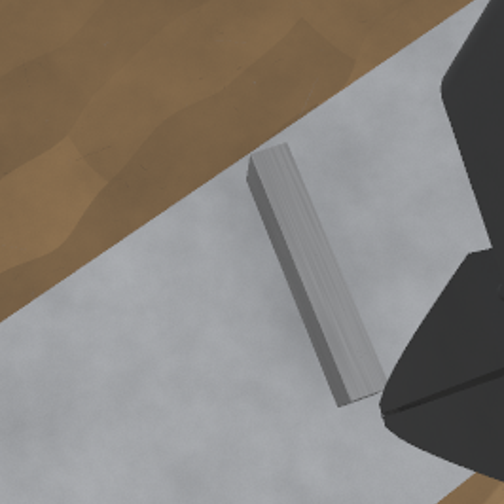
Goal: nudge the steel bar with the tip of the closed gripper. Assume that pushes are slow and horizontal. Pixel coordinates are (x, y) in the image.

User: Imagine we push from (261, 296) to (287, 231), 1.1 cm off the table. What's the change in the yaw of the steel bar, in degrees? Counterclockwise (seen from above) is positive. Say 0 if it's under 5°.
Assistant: -13
